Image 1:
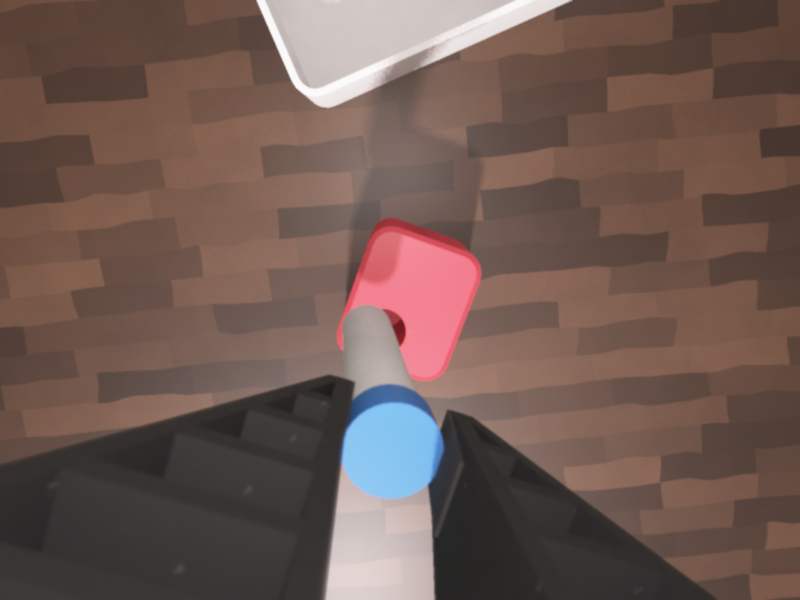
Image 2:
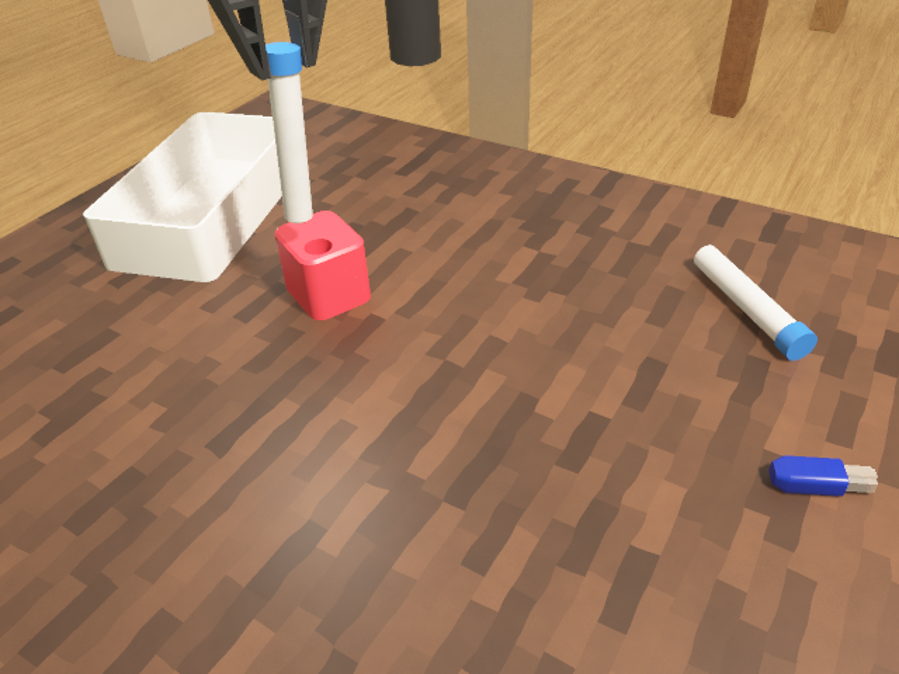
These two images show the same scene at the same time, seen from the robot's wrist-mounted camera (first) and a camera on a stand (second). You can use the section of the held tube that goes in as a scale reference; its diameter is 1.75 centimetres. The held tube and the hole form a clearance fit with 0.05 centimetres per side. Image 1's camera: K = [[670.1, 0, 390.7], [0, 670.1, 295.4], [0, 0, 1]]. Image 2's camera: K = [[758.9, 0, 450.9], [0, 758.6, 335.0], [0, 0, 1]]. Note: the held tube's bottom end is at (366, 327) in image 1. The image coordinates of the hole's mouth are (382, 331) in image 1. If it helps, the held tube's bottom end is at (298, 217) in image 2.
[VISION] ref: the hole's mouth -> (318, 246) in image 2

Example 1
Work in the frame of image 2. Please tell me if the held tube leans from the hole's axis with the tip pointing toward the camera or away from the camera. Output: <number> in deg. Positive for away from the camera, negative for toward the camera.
-3
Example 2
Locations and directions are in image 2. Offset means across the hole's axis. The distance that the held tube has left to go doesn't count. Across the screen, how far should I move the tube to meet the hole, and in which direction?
9 mm to the right
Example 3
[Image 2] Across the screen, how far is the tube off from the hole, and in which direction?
9 mm to the left
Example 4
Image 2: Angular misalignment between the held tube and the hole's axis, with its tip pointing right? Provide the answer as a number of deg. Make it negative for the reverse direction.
-4
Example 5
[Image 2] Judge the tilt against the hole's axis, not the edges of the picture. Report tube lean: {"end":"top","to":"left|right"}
{"end":"top","to":"right"}
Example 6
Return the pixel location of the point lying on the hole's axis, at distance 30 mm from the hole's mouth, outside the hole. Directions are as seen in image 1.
(381, 352)
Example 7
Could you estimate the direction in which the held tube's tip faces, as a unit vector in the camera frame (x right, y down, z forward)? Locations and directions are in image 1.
[-0.09, -0.20, 0.98]
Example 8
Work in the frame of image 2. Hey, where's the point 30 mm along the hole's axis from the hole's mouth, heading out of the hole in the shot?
(311, 206)
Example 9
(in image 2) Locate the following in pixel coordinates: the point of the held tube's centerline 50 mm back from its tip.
(290, 141)
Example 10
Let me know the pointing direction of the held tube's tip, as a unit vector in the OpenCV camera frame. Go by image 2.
[-0.03, 0.80, 0.60]
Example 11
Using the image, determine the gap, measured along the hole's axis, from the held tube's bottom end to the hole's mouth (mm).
23 mm
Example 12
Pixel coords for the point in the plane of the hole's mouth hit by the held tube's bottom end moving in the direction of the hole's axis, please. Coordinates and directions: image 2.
(304, 247)
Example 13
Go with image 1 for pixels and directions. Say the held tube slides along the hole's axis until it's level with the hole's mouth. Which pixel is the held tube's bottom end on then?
(368, 314)
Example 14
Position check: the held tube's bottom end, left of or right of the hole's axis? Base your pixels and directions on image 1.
left
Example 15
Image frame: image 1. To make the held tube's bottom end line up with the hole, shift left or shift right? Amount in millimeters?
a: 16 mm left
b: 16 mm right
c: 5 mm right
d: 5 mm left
c
